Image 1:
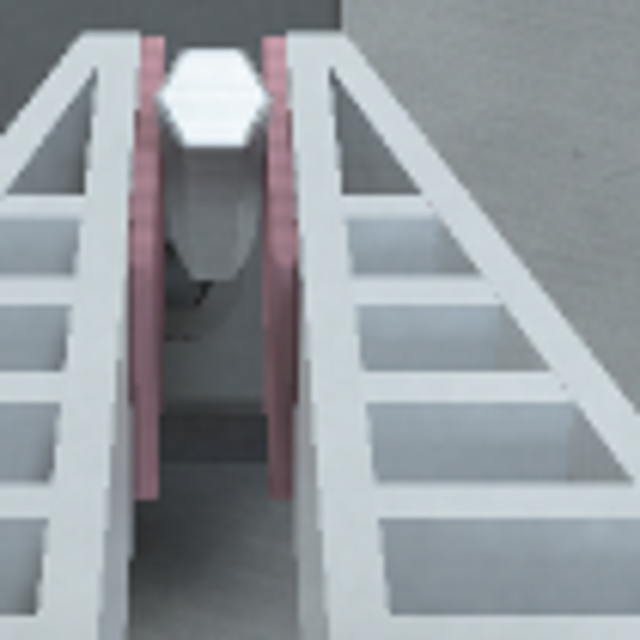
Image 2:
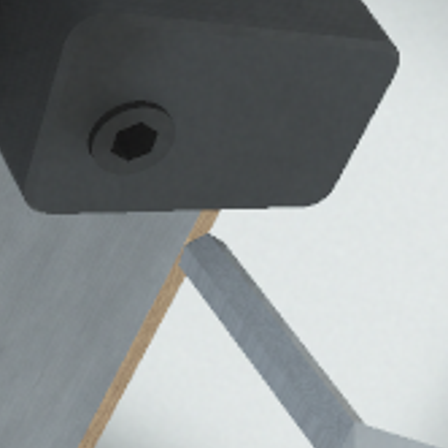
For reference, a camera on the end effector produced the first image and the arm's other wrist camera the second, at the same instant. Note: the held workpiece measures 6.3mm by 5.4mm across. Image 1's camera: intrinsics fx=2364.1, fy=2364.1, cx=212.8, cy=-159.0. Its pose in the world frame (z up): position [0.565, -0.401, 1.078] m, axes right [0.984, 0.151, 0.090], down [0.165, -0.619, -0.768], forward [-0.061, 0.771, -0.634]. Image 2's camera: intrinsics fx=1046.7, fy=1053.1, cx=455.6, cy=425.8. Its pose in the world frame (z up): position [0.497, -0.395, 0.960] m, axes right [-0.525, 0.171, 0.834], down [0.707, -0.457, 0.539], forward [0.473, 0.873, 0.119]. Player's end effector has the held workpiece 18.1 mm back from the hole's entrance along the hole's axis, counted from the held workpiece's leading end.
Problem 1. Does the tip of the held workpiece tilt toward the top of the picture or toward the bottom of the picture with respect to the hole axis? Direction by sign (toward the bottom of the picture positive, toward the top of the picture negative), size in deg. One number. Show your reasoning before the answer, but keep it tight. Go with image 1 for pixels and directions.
Tip at (213, 244)
50 mm back along its center line: (213, 138)
If it were straight, that would be at (308, 176)
The difference has a component of 37.6 px toward the top of the picture
At about 17.47 px/mm, that's 37.6 / 17.47 = 2.2 mm
Its back end leans asin(2.2 / 50) = 3° that way, so its tip points toward the bottom of the picture
Answer: +3
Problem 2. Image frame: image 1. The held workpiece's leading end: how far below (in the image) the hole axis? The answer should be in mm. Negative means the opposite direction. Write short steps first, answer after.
Tip at (213, 244), hole at (179, 273)
Gap along the axis ≈ 18.1 mm
Pushed straight in, it lands at (190, 261)
Its miss has a component of 12.3 px toward the top of the picture
Scale that way ≈ 11.92 px/mm
Offset = 12.3 / 11.92 = 1.0 mm
Answer: -1.0
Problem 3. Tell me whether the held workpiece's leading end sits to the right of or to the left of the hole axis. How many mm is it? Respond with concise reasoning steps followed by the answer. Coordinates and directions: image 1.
Tip at (213, 244), hole at (179, 273)
Gap along the axis ≈ 18.1 mm
Pushed straight in, it lands at (190, 261)
Its miss has a component of 10.8 px to the right
Scale that way ≈ 11.71 px/mm
Offset = 10.8 / 11.71 = 0.9 mm
Answer: 0.9 mm right
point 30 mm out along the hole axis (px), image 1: (218, 246)
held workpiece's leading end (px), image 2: (199, 251)
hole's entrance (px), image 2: (134, 142)
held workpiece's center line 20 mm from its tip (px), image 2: (285, 363)
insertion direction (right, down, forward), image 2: [-0.51, -0.79, 0.35]
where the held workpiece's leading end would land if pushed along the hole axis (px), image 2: (140, 147)
